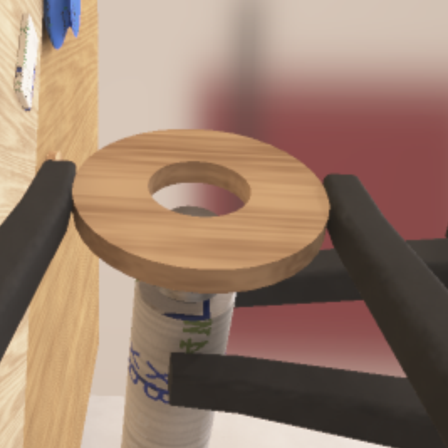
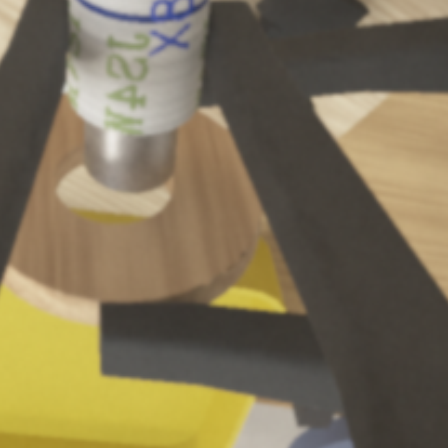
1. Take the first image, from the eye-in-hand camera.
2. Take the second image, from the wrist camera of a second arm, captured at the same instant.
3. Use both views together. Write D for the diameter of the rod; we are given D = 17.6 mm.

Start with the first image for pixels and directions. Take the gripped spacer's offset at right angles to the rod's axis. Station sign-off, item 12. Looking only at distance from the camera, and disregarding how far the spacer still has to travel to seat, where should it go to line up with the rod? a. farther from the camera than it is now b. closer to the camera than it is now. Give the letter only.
b
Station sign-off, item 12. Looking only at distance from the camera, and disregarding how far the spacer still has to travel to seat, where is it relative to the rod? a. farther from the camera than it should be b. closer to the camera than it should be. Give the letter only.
a
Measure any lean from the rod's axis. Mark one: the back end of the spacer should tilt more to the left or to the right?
right
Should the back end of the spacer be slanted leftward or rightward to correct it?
It should be slanted rightward.
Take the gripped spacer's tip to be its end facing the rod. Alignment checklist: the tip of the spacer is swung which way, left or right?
right
